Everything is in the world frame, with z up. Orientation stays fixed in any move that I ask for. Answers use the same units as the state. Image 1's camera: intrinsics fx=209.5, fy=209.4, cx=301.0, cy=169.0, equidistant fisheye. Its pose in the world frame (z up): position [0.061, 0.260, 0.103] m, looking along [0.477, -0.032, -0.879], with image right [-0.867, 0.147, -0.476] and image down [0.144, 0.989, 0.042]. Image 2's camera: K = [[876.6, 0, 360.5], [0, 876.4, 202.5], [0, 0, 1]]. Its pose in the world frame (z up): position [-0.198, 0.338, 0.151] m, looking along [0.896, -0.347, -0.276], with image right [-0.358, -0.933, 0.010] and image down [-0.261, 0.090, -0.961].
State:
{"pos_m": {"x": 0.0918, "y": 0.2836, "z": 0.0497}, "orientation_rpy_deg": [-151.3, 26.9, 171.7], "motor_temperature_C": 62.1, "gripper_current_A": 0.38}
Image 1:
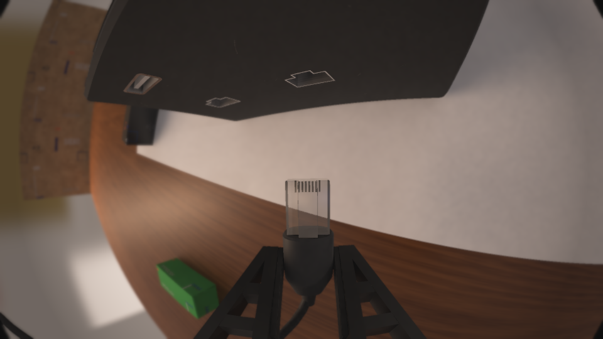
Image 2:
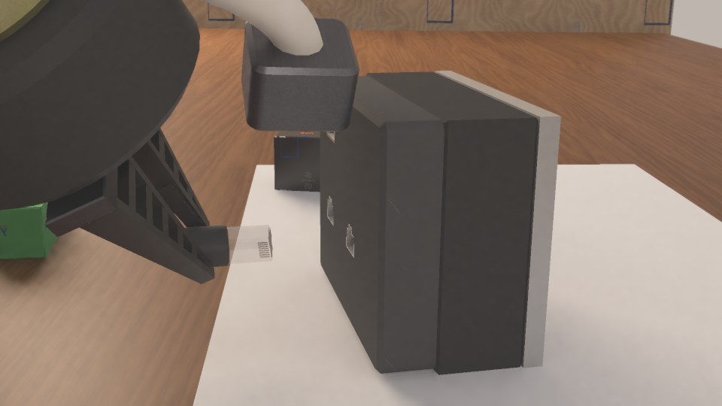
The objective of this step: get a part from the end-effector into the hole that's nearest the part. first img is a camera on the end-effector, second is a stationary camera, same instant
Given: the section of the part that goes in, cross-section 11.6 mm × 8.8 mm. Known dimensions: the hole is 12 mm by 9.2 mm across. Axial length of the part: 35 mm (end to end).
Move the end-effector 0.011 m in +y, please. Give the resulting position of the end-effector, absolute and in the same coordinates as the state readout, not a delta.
{"x": 0.0918, "y": 0.2946, "z": 0.0497}
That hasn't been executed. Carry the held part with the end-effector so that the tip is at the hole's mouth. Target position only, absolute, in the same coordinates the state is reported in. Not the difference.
{"x": 0.0867, "y": 0.2554, "z": 0.0486}
